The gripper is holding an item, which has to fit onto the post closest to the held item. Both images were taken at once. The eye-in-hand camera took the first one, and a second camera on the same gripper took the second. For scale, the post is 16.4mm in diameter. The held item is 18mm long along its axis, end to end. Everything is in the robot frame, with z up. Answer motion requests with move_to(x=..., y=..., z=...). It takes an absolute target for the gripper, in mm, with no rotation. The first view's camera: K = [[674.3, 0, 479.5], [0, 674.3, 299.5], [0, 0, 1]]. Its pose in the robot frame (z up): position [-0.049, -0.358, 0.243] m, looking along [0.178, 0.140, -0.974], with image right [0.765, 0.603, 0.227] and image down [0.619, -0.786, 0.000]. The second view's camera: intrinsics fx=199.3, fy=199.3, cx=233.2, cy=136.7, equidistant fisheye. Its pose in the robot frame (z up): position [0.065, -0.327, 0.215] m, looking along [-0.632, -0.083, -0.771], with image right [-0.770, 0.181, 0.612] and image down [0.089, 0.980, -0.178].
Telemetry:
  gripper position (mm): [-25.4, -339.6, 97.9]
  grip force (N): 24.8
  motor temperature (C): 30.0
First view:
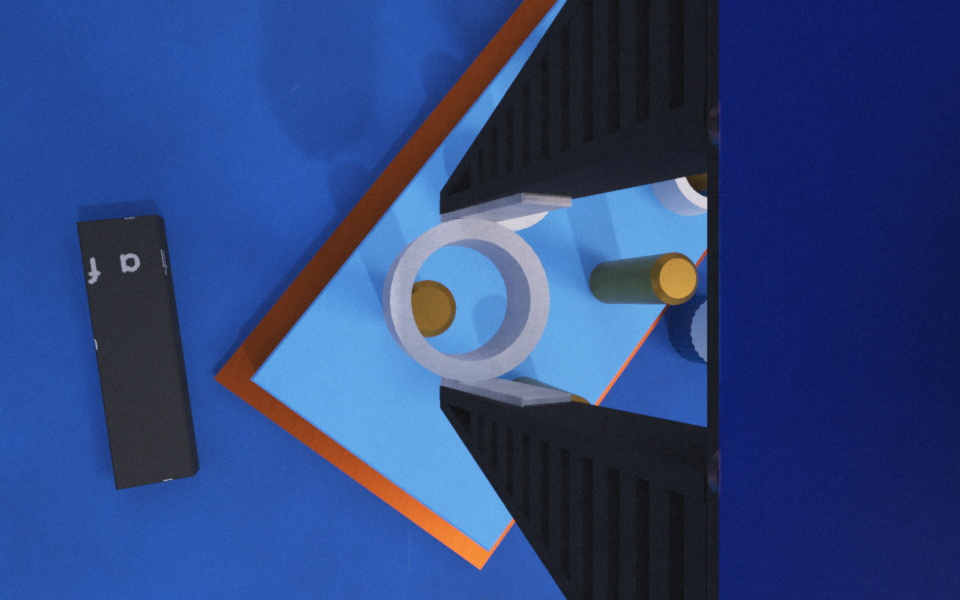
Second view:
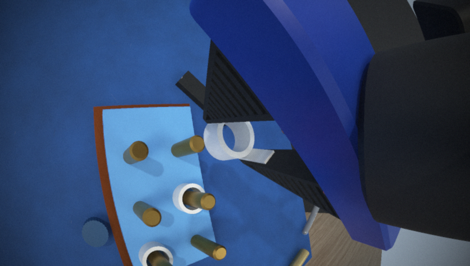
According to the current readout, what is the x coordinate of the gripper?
-25.4 mm
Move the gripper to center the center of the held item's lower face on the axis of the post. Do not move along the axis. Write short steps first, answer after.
Now at [-25.4, -339.6, 97.9]
Move by [1.3, -2.2, 0.0]
x: -25.4 + 1.3 = -24.1
y: -339.6 - 2.2 = -341.8
z: 97.9 + 0.0 = 97.9
Answer: move_to(x=-24.1, y=-341.8, z=97.9)
